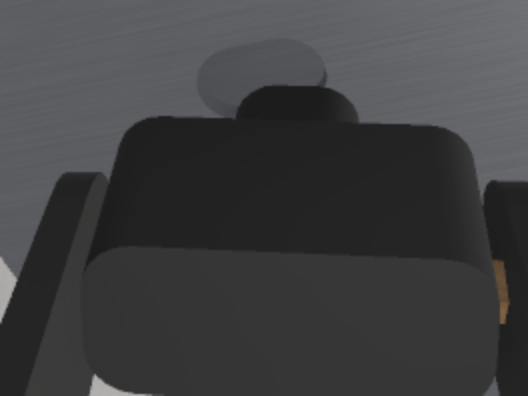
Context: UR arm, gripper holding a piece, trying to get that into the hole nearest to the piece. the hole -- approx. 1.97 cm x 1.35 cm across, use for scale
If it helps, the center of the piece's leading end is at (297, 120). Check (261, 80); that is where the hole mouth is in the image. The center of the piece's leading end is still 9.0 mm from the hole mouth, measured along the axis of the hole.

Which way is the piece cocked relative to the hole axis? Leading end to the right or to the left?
Right
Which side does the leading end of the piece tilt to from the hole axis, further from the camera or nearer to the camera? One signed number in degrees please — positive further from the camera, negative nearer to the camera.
9
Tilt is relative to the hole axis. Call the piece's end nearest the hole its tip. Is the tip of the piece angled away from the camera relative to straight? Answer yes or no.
yes
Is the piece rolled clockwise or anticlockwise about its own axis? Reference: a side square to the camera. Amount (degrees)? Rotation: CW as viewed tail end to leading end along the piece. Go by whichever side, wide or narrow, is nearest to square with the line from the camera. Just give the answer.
2° anticlockwise
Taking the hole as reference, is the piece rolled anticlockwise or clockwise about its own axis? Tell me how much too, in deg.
14° clockwise
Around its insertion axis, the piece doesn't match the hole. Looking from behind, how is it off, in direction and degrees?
Clockwise by 14°
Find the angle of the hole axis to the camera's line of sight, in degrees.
38
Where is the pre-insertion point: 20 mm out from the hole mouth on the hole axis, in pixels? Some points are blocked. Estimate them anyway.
(256, 180)
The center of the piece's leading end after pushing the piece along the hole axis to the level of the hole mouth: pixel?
(296, 78)
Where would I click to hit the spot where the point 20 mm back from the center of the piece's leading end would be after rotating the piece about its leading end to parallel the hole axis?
(298, 235)
